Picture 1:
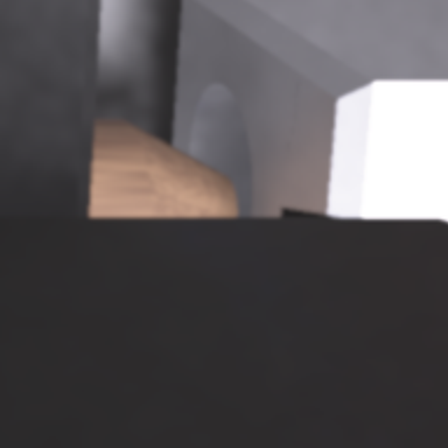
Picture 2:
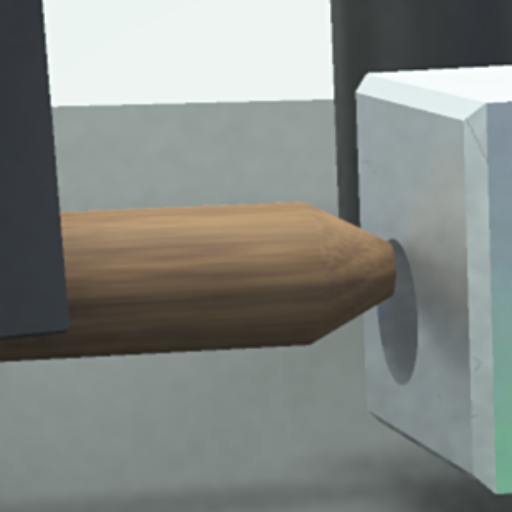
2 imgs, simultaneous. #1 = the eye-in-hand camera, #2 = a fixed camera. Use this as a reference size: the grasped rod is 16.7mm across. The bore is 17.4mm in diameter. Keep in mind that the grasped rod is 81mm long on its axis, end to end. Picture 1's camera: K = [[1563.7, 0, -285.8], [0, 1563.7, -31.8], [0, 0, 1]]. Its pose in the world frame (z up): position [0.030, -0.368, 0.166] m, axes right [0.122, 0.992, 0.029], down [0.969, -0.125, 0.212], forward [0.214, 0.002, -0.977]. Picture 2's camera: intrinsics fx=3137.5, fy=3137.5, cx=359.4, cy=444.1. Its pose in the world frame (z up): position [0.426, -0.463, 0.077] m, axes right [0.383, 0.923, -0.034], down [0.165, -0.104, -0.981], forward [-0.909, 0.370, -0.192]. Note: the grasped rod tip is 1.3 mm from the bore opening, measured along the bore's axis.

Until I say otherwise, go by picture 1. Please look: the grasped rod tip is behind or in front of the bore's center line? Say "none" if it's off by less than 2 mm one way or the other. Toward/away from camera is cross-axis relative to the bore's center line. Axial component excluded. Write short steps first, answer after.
Picture 1: tip at (224,208), bore at (219,171)
Picture 2: tip at (389,269), bore at (397,312)
Let g be the gap along the axis, d the offset away from picture 1's camera, and s the offset downward in picture 1
s ≈ 3.5 mm
In picture 1 it looks -0.3 mm out along the axis: 0.94 g + 0.33 d = -0.3
In picture 2 it looks -5.1 mm across the axis (down is positive): 0.98 d - 0.2 s = -5.1
Solving: g = 1.3 mm, d = -4.5 mm
Answer: in front
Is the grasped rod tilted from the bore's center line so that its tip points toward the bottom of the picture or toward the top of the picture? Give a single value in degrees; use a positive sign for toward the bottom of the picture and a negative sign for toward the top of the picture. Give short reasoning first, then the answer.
Tip at (224,208)
10 mm back along its center line: (121,207)
If it were straight, that would be at (120,209)
The difference has a component of 2.5 px toward the top of the picture
At about 10.65 px/mm, that's 2.5 / 10.65 = 0.2 mm
Its back end leans asin(0.2 / 10) = 1° that way, so its tip points toward the bottom of the picture
Answer: +1
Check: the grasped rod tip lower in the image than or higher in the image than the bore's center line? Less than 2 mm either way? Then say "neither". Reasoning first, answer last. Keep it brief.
Tip at (224,208), bore at (219,171)
Gap along the axis ≈ 1.3 mm
Pushed straight in, it lands at (237,208)
Its miss has a component of 36.8 px toward the bottom of the picture
Scale that way ≈ 10.43 px/mm
Offset = 36.8 / 10.43 = 3.5 mm
Answer: lower
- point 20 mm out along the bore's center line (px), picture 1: (17,173)
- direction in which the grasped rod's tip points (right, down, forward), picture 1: [1.00, 0.02, 0.05]
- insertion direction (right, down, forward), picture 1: [1.00, -0.01, 0.03]
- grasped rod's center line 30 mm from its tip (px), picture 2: (136,281)
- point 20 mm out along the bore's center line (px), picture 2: (232,324)
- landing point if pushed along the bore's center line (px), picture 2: (399,268)
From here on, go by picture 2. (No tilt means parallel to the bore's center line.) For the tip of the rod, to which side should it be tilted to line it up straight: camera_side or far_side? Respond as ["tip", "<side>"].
["tip", "far_side"]
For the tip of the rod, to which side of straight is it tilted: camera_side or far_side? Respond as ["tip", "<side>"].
["tip", "camera_side"]
